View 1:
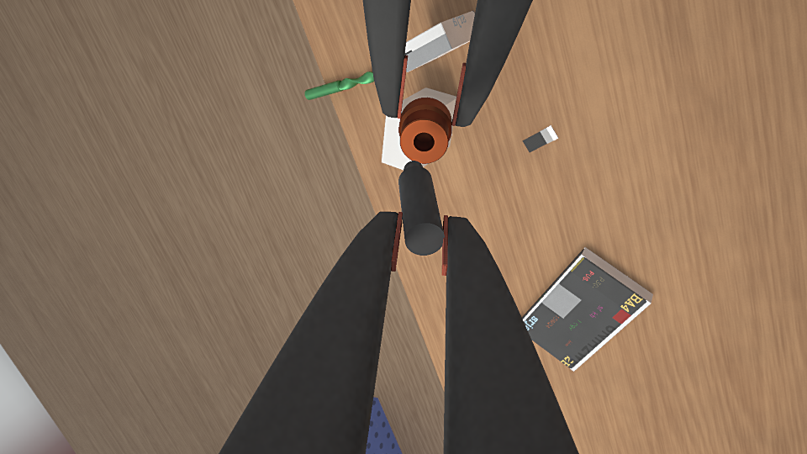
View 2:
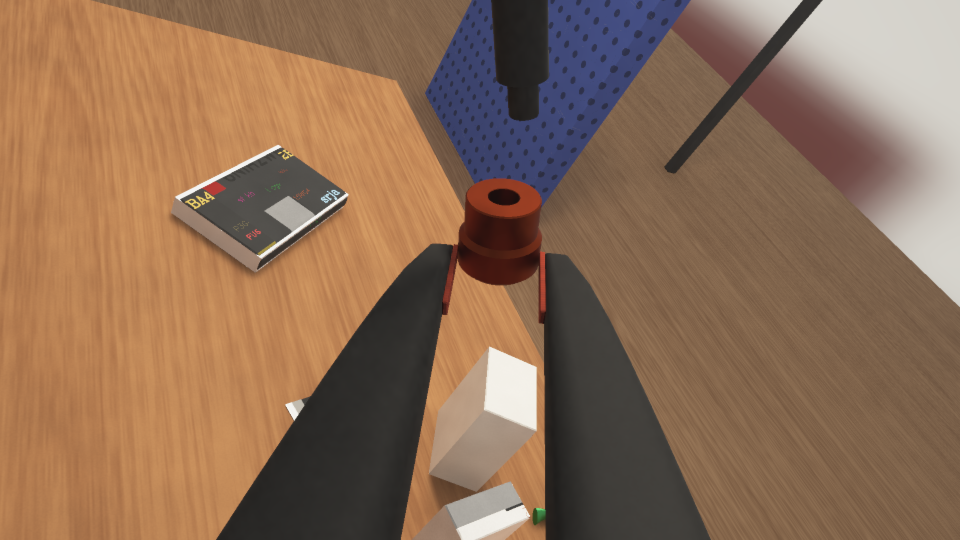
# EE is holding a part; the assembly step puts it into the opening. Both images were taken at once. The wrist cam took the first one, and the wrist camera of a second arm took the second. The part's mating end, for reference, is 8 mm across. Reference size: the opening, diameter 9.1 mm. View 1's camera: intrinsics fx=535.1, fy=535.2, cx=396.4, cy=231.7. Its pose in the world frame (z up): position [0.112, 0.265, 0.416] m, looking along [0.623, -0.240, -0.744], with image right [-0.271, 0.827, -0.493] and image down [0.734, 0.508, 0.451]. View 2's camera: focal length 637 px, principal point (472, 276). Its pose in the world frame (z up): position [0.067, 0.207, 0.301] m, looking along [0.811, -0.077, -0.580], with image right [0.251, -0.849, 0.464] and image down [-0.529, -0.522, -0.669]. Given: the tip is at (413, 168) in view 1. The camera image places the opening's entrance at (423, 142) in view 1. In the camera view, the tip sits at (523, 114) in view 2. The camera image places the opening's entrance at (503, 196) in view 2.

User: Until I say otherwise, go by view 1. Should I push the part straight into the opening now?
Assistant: Not yet. Swing the part's back end 8° left, pivoting on its tip. Move the part 3.3 mm right and 0.6 mm towards the camera. Then slide it straight in.
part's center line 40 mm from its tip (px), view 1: (422, 223)
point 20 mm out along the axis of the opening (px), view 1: (422, 163)
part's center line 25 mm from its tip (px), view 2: (520, 15)
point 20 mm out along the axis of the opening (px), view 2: (509, 131)
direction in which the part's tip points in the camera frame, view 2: [0.09, 0.78, 0.61]
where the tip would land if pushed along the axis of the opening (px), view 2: (515, 196)
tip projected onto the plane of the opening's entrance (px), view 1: (416, 142)
